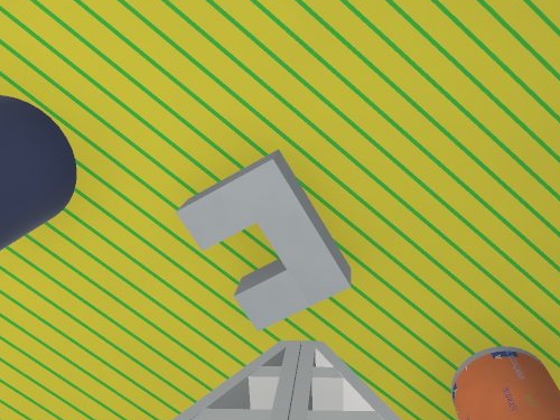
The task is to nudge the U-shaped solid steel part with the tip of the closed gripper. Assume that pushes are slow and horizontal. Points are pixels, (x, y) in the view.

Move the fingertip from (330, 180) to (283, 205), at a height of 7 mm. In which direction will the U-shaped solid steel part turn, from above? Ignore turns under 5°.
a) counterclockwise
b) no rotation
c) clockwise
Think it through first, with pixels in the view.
In the view, it goes mostly left.
The center of mass is at (273, 239).
The push's line passes above the center of mass.
Pushing left, above the center of mass, turns it counterclockwise.
Answer: a
